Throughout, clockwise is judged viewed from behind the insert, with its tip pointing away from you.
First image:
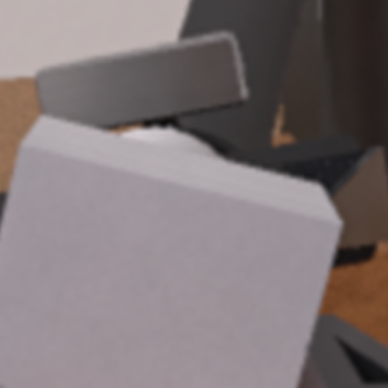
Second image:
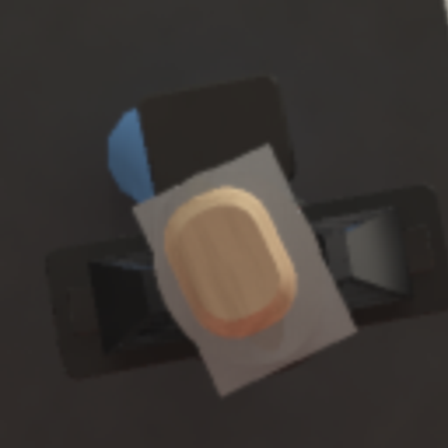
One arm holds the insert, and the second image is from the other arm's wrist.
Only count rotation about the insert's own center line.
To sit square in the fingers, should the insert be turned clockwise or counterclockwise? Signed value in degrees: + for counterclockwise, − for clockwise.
15
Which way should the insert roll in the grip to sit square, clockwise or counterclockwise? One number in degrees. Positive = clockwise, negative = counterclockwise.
-15
